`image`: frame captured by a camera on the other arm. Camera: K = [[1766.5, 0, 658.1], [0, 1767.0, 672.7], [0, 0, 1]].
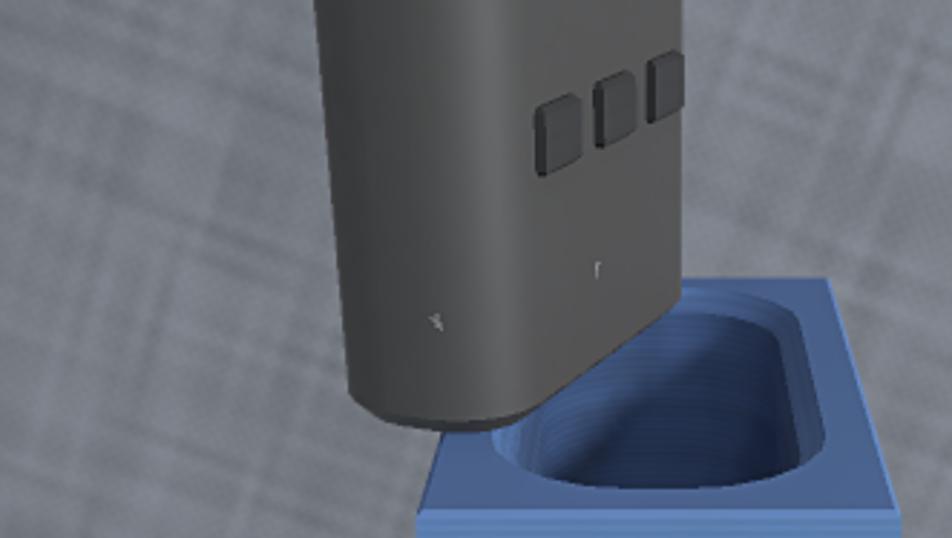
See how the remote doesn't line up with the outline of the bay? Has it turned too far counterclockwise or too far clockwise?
clockwise
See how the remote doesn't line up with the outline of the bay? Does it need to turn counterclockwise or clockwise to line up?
counterclockwise
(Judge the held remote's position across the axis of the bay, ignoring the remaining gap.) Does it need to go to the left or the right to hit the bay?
right
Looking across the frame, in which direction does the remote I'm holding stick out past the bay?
To the left.
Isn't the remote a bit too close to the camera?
No
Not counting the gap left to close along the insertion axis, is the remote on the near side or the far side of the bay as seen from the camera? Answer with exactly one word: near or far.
far
